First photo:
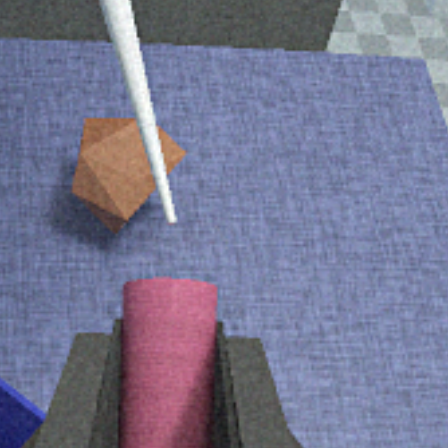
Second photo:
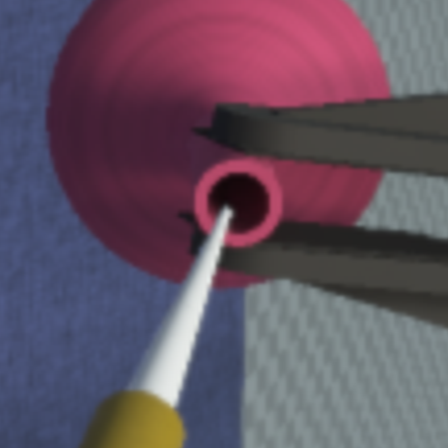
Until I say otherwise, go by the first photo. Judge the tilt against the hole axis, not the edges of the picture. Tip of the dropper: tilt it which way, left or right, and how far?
15° to the left
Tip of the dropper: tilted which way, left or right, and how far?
15° to the right
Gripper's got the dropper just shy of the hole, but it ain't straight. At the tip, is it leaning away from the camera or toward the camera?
Toward
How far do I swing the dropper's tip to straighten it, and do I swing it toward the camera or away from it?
9°, away from the camera
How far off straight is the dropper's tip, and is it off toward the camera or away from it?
9°, toward the camera
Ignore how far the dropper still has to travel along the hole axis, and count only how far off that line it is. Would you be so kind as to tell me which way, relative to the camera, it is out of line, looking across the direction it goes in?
Away from the camera
